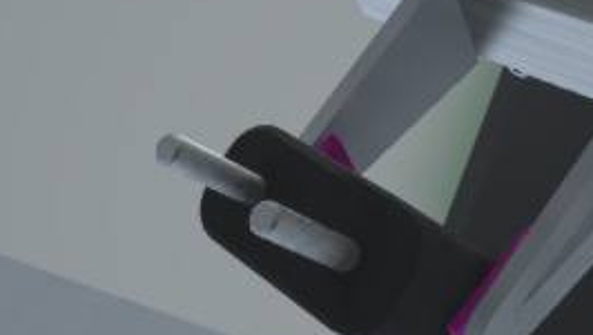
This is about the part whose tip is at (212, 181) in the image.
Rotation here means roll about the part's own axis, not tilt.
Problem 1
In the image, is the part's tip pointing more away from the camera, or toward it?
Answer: Toward
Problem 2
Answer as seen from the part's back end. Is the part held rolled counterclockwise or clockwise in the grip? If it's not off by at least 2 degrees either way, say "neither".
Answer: Counterclockwise
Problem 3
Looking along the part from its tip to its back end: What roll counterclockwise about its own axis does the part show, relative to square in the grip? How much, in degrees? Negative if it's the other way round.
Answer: -6
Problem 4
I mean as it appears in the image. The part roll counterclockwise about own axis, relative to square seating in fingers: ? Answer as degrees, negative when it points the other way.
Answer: -6
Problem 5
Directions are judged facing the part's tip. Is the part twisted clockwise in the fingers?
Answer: Yes
